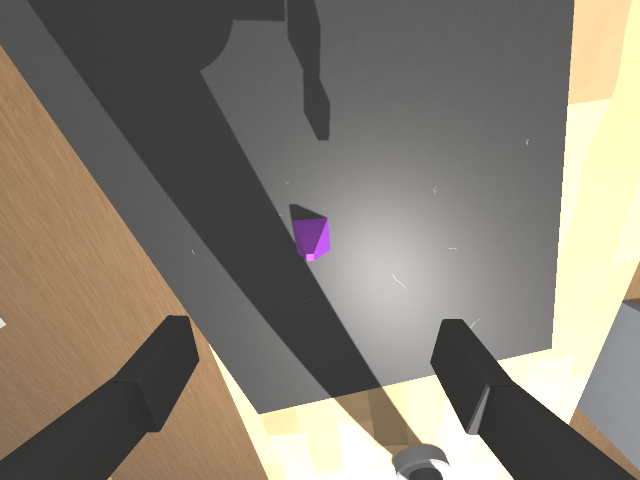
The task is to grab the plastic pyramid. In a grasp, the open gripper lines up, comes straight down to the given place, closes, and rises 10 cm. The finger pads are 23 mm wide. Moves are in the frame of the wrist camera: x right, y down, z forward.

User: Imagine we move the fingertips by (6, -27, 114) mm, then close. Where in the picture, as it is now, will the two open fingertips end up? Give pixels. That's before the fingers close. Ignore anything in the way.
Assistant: (268, 257) and (380, 259)

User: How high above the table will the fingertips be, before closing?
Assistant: 29 mm

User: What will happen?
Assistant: It's held firmly, and lifts cleanly.
